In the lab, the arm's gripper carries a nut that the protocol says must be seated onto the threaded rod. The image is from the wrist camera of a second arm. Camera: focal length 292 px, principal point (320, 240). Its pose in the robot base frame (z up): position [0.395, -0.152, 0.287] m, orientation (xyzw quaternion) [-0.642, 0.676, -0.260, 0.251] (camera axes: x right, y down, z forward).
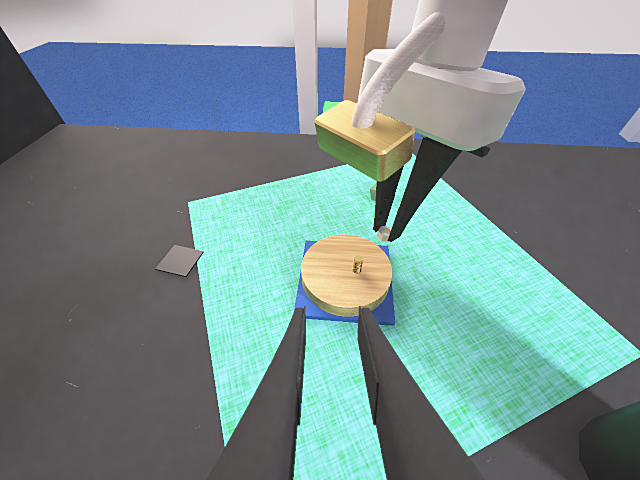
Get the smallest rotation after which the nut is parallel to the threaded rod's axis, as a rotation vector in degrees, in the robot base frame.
[-2, -3, 0]

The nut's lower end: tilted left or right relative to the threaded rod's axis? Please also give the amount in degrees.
1 degree left

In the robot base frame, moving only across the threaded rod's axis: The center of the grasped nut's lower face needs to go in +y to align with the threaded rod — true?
Yes
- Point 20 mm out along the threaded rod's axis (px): (360, 245)
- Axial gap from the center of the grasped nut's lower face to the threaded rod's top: 2.1 mm

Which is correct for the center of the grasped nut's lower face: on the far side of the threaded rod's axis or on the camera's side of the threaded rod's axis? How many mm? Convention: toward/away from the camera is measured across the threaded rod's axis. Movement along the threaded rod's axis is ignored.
36.0 mm to the far side

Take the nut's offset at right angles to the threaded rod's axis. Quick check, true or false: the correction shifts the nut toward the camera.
True
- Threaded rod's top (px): (358, 258)
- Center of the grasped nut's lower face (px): (385, 236)
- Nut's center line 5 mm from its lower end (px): (385, 233)

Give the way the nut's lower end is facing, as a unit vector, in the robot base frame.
[-0.05, 0.03, -1.00]
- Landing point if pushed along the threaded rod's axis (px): (384, 237)

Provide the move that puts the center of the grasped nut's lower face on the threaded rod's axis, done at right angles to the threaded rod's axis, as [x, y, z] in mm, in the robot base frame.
[-27.2, 33.3, 0.0]
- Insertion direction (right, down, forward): [0.01, 0.67, 0.74]
